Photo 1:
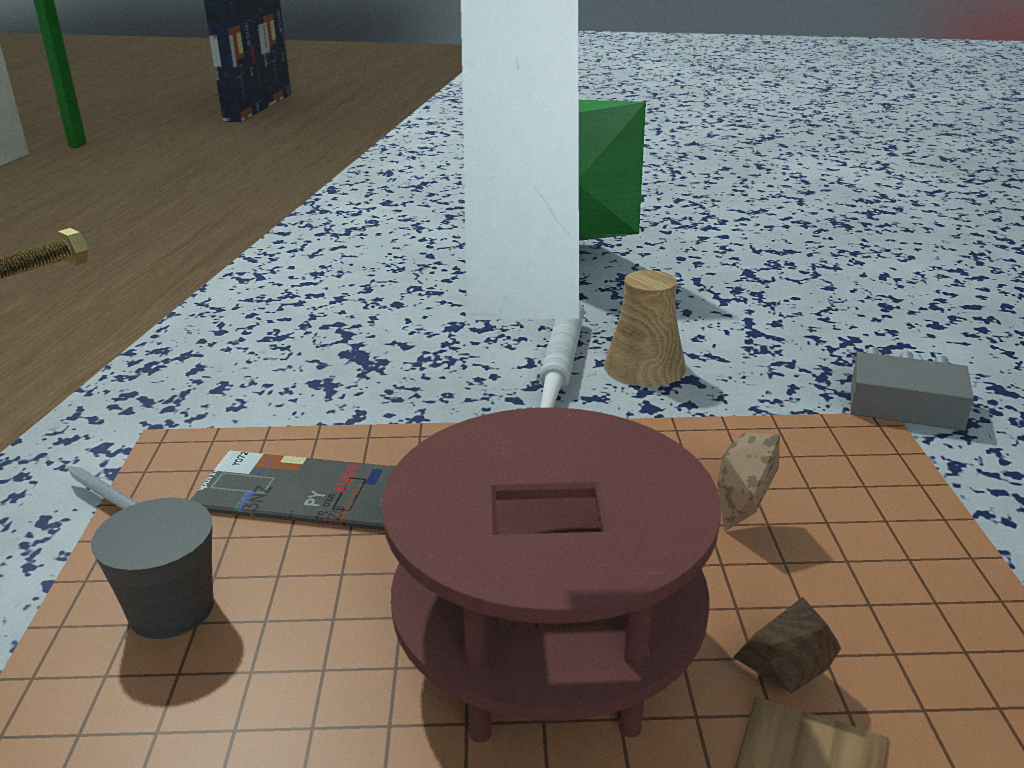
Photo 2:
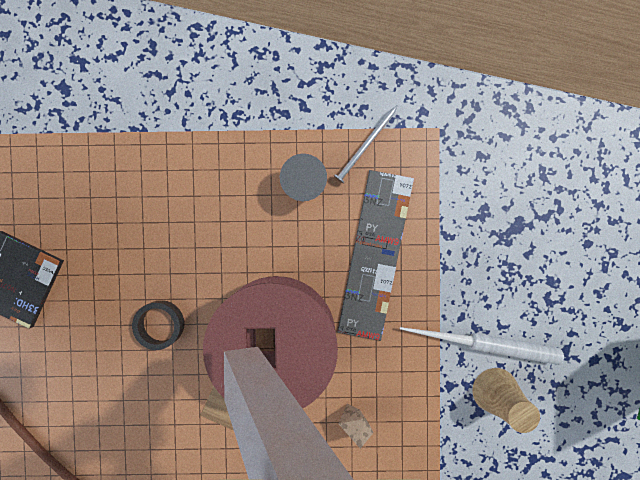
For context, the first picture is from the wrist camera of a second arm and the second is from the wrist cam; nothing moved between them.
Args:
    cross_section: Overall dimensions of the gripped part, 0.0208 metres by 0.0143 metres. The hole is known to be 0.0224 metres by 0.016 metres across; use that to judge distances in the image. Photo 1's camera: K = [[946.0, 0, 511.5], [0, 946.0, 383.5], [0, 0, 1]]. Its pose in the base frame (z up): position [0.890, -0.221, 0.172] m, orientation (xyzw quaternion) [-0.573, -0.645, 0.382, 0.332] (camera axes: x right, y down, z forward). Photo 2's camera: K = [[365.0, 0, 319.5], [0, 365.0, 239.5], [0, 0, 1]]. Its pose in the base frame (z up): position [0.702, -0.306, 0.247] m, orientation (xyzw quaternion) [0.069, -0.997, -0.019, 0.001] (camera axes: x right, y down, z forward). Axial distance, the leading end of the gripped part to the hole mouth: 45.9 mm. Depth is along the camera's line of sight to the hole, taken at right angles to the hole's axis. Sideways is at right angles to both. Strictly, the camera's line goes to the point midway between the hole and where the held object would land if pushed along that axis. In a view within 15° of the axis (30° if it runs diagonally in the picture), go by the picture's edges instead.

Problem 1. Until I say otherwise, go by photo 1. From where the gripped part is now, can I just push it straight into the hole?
Not yet. Swing the gripped part's rear end 22 degrees closer to the camera, pivoting on its tip. Shift the gripped part 5 mm right and 1 mm farther from the camera. Then guide it straight in.
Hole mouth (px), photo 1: (548, 507)
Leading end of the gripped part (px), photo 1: (522, 317)
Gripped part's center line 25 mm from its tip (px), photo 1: (520, 185)
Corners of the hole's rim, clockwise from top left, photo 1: (495, 487), (595, 484), (604, 528), (497, 531)
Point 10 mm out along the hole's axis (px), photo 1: (548, 469)
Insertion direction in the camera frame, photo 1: [0.01, 0.87, 0.49]
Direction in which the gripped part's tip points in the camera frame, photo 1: [0.01, 0.99, 0.12]
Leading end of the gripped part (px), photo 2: (241, 373)
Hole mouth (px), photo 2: (260, 349)
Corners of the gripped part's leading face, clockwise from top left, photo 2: (223, 351), (257, 346), (258, 394), (224, 400)
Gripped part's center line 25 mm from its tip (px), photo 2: (253, 398)
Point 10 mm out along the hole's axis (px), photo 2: (257, 355)
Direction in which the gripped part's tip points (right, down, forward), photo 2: [-0.38, -0.04, 0.92]
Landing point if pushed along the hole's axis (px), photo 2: (259, 339)
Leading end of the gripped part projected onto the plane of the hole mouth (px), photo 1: (523, 509)
